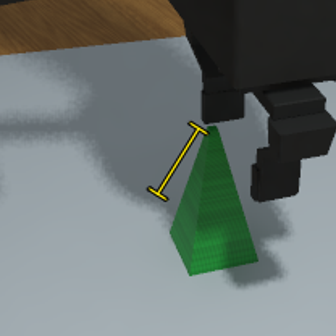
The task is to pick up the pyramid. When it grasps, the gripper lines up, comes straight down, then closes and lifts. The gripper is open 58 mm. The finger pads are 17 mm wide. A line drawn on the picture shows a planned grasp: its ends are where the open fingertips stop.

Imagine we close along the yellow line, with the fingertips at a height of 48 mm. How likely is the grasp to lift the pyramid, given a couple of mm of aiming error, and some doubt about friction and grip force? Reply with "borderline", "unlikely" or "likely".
unlikely
